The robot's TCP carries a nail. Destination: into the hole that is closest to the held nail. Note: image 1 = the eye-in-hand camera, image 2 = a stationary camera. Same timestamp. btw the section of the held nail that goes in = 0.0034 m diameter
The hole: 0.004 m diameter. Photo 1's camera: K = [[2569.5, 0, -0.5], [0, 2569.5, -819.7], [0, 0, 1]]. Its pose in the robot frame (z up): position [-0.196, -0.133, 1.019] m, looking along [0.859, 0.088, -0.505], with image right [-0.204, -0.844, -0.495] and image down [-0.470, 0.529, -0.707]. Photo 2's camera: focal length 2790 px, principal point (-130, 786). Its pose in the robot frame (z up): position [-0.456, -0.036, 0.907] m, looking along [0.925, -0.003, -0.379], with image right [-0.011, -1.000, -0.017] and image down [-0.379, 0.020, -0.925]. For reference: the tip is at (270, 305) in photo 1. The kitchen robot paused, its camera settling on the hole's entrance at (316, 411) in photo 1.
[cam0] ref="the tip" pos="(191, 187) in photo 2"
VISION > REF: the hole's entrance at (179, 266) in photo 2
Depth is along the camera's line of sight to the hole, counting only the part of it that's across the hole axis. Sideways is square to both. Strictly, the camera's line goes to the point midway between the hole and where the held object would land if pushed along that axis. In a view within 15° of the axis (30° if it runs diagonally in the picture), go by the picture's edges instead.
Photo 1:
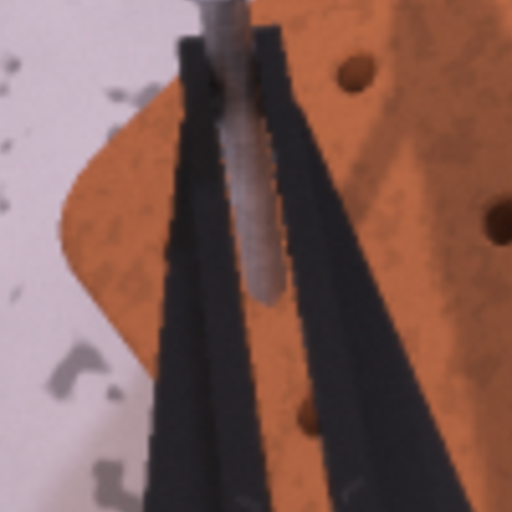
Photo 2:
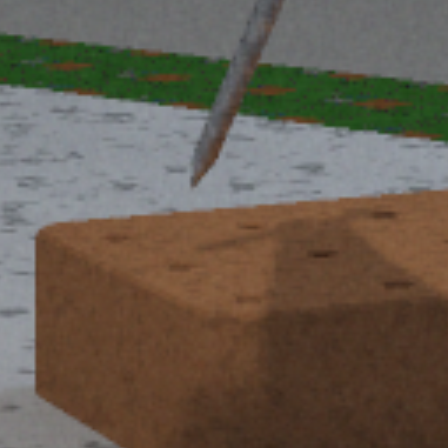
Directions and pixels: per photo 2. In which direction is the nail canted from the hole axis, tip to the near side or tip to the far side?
far side

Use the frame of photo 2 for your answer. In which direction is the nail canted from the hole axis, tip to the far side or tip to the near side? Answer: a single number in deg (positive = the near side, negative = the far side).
-14

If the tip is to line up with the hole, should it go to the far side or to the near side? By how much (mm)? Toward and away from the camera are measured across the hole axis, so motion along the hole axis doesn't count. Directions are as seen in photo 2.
3.7 mm to the near side

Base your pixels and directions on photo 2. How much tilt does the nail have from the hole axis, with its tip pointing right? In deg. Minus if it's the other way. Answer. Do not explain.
-20
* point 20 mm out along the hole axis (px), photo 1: (208, 294)
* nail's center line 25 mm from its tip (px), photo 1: (250, 179)
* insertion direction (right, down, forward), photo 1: [0.50, 0.71, 0.50]
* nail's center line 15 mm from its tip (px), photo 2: (232, 91)
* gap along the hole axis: 10.3 mm
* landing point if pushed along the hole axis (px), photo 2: (189, 260)
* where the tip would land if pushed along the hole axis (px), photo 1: (323, 364)

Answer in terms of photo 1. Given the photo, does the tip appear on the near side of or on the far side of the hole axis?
far side

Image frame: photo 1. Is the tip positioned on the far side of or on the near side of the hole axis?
far side
